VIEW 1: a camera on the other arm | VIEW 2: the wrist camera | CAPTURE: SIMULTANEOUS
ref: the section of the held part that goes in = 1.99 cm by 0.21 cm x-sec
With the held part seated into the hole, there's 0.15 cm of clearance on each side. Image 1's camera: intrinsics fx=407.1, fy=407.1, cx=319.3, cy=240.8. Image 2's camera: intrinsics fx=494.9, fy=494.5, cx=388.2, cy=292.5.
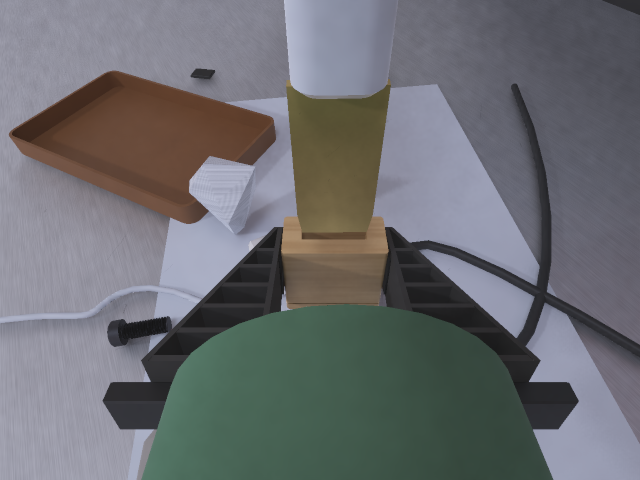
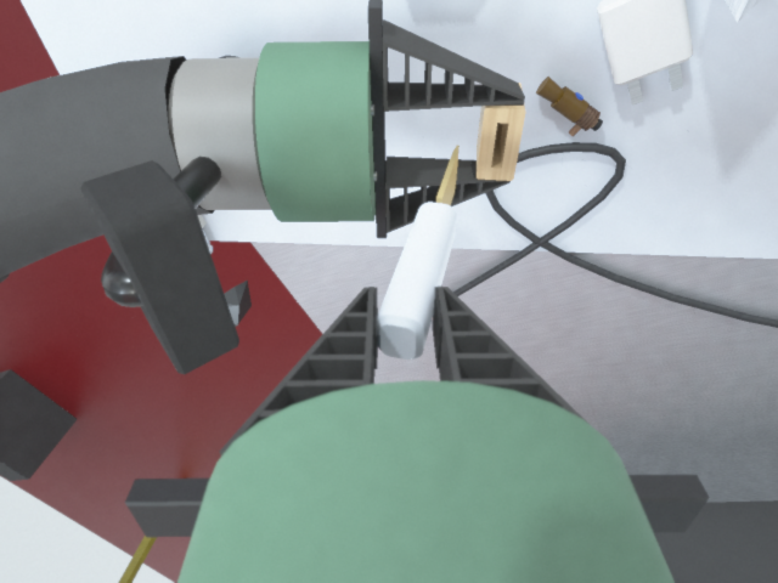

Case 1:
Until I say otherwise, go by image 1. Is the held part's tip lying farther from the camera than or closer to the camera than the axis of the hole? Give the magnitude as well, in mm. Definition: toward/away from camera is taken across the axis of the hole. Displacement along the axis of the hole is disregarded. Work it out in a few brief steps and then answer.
Image 1: tip at [334, 230], hole at [334, 234]
Image 2: tip at [456, 164], hole at [499, 146]
Let g be the gap along the axis, d the offset away from image 1's camera, and s the offset to the right in image 1
s ≈ 0.0 mm
In image 1 it looks 1.0 mm out along the axis: 0.71 g + 0.7 d = 1.0
In image 2 it looks -19.2 mm across the axis (right is positive): 0.97 d - 0.24 s = -19.2
Solving: g = 20.9 mm, d = -19.8 mm
Answer: closer, 19.8 mm

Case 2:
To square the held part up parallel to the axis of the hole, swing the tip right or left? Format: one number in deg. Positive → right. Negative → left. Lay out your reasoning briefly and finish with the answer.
Tip at [334, 230]
50 mm back along its center line: [338, 59]
If it were straight, that would be at [341, 44]
The difference has a component of 1.7 px left
At about 5.35 px/mm, that's 1.7 / 5.35 = 0.3 mm
Its back end leans asin(0.3 / 50) = 0° that way
Answer: 0

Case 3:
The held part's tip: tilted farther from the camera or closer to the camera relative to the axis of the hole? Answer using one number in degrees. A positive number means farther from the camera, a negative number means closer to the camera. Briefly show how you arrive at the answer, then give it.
Tip at [334, 230]
50 mm back along its center line: [338, 59]
If it were straight, that would be at [341, 44]
The difference has a component of 12.8 px closer to the camera
At about 2.09 px/mm, that's 12.8 / 2.09 = 6.1 mm
Its back end leans asin(6.1 / 50) = 7° that way, so its tip points farther from the camera
Answer: 7
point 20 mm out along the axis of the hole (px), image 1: [335, 189]
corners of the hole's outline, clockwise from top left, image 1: [301, 229], [366, 229], [367, 239], [301, 239]
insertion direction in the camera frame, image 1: [0.00, 0.70, 0.72]
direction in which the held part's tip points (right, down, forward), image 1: [0.01, 0.60, 0.80]
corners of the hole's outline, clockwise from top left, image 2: [497, 122], [508, 123], [501, 168], [491, 167]
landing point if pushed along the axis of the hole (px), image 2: [457, 142]
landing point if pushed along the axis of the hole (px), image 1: [332, 278]

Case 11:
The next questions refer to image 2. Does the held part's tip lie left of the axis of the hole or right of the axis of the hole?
left

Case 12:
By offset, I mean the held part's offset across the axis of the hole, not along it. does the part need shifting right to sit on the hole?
yes
